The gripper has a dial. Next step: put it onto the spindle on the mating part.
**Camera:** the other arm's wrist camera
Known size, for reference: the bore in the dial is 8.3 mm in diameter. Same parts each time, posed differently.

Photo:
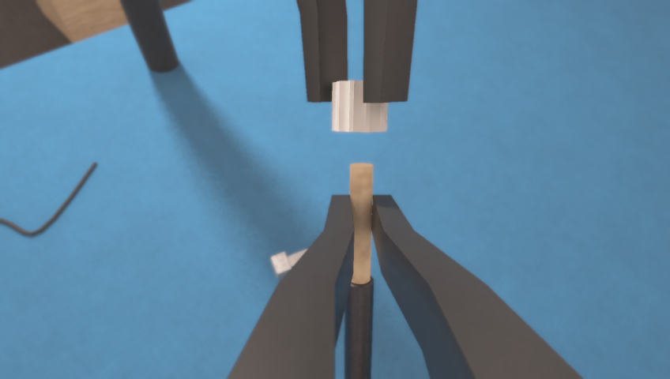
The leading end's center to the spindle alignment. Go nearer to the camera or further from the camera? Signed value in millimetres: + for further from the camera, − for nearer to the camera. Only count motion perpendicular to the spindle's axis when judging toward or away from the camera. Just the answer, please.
1
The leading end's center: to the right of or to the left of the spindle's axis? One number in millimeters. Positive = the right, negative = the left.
-1
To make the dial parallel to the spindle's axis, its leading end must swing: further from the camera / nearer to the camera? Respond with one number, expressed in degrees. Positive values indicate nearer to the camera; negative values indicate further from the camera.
-2

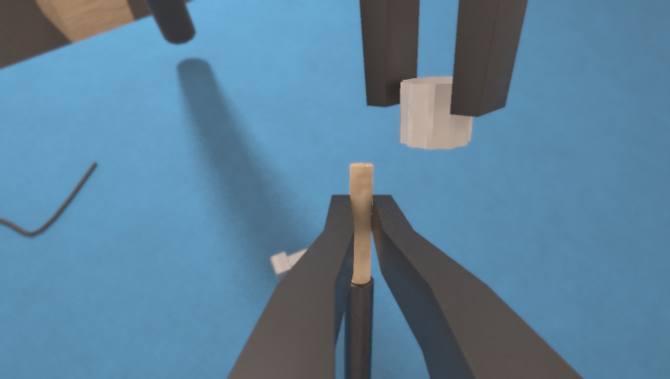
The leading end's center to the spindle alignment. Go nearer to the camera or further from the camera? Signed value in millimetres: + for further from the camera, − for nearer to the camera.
22
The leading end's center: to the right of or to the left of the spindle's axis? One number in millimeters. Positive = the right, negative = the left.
21
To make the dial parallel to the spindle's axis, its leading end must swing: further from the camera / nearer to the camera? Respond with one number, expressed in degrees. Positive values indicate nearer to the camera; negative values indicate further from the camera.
9

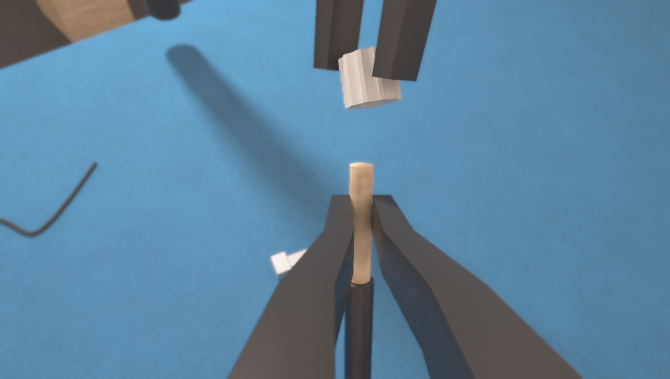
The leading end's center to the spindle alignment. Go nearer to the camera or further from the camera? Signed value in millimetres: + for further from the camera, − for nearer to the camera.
3
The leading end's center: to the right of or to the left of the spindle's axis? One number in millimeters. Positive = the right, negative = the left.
3
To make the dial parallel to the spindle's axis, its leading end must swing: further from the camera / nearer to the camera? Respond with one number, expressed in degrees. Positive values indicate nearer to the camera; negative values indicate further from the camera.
-7

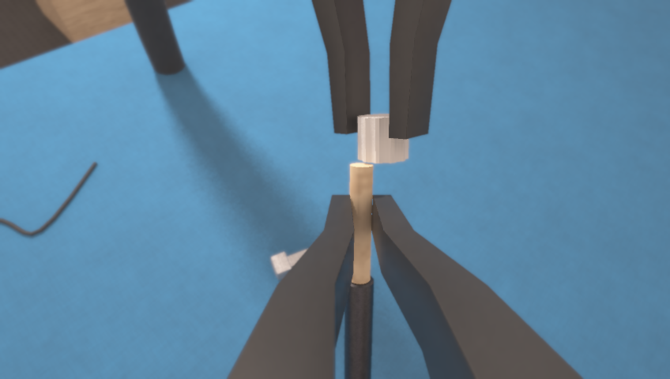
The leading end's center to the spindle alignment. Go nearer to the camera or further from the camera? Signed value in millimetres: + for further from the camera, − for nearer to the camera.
-7
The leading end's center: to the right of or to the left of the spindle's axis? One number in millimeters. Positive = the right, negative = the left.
7
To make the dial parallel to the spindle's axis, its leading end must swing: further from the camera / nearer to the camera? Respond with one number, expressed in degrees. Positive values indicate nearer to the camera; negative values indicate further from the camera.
2

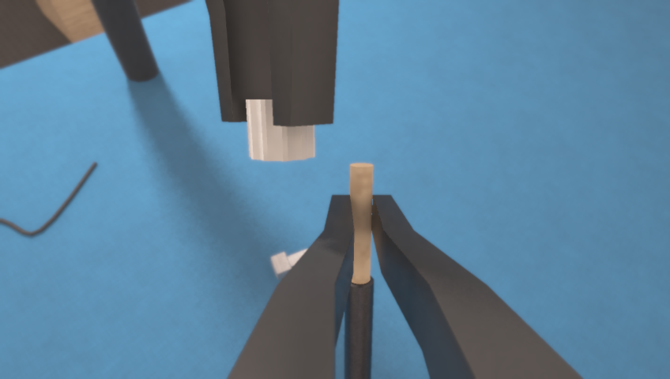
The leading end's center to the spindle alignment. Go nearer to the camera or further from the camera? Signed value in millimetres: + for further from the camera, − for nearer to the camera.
21
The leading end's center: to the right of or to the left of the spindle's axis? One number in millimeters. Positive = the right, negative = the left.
-24
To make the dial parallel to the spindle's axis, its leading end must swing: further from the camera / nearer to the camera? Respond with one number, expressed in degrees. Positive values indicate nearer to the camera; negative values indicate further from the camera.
0

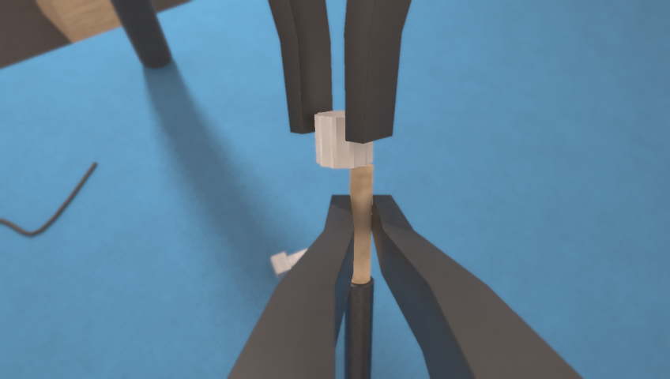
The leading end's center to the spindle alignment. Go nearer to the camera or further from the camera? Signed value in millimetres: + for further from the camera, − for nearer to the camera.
7
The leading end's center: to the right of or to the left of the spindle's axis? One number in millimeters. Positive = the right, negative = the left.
-6
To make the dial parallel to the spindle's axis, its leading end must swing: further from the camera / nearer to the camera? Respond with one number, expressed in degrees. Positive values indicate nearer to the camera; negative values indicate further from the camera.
5

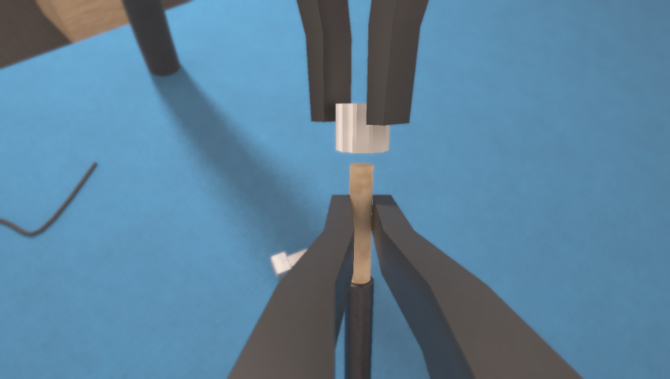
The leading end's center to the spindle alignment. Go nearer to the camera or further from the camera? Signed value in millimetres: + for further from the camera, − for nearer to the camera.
0
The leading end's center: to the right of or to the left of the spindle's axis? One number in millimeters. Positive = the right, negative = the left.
0
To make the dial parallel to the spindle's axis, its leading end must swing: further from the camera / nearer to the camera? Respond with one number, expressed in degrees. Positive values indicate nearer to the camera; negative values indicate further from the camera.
0

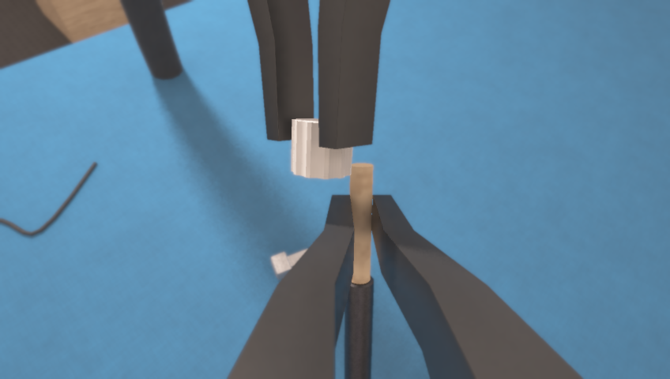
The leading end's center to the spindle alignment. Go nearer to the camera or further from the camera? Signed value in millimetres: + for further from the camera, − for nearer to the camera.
15
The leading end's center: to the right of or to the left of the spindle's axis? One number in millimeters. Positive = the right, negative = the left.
-13
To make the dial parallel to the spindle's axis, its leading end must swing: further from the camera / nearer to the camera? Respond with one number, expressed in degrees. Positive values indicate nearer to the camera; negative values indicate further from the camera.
1
